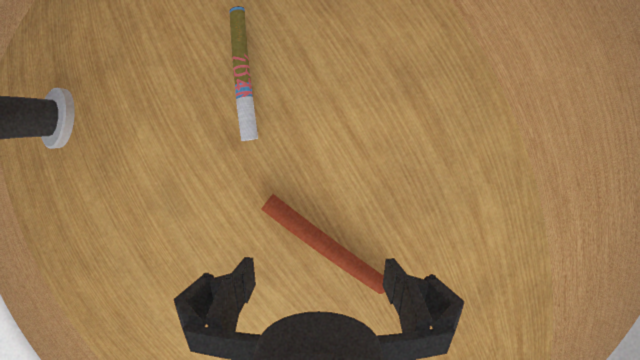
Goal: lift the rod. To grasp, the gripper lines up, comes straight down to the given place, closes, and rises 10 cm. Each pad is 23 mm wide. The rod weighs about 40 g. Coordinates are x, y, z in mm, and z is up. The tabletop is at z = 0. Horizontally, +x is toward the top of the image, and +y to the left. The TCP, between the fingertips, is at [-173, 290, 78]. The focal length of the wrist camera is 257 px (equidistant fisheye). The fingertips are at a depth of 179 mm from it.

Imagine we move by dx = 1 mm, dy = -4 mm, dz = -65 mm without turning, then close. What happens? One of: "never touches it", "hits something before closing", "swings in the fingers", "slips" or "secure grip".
slips

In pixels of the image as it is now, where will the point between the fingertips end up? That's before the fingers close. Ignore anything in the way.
[323, 240]

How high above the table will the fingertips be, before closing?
14 mm

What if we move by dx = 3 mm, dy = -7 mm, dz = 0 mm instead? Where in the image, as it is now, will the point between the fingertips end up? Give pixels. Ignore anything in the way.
[329, 270]

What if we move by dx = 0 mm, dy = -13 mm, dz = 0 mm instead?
[337, 273]

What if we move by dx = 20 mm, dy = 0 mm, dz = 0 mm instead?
[319, 249]

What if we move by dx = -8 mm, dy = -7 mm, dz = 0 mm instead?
[329, 283]

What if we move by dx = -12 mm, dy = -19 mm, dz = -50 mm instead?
[340, 259]

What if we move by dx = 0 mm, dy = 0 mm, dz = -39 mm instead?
[319, 252]

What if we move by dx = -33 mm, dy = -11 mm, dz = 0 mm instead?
[333, 308]

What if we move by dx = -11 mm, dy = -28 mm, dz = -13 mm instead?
[354, 277]
